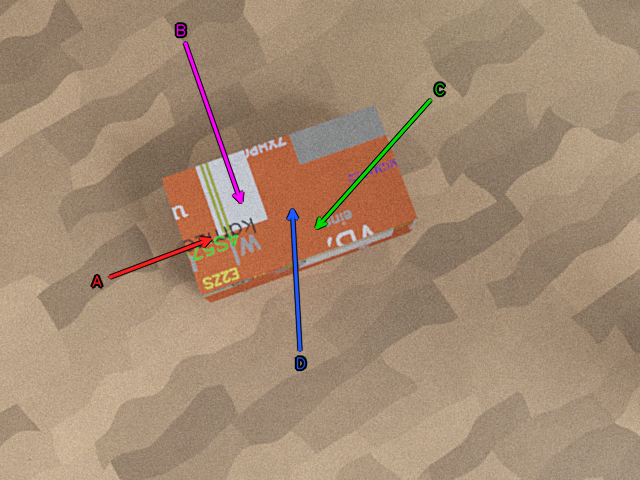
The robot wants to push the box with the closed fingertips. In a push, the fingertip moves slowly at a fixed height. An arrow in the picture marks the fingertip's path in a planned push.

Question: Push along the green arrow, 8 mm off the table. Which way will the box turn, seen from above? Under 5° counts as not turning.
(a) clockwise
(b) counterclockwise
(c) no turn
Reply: a
